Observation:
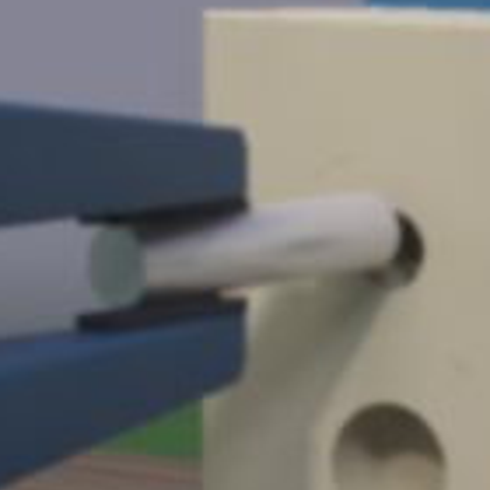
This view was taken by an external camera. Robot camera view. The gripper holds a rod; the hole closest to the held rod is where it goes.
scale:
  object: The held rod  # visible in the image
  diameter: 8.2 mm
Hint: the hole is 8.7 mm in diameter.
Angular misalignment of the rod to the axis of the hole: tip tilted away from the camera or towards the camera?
towards
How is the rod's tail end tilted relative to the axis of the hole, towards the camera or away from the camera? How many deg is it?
away, 9 degrees
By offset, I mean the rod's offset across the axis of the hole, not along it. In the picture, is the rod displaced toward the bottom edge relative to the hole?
No
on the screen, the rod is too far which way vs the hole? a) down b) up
b
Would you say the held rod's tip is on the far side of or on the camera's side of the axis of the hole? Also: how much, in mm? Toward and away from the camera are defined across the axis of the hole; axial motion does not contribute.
0 mm
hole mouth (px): (390, 250)
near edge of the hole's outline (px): (424, 245)
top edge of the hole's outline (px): (384, 210)
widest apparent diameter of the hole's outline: 81 px
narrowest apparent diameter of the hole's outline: 68 px
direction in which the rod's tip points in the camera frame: [0.55, -0.11, 0.83]
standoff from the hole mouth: 3 mm
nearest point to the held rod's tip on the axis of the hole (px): (376, 252)
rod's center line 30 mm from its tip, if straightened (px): (199, 252)
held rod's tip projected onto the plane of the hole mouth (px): (383, 228)
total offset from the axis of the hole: 2 mm
